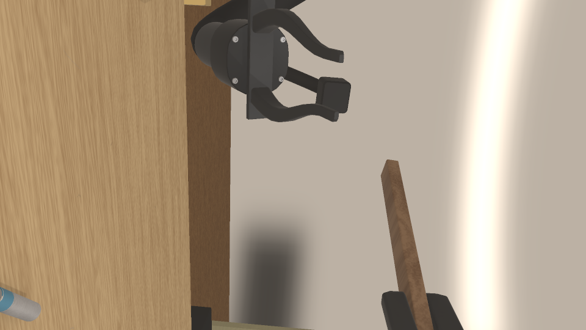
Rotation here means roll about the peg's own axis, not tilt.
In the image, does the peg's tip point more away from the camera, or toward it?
Away

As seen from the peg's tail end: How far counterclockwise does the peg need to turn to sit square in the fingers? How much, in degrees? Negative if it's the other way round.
+7
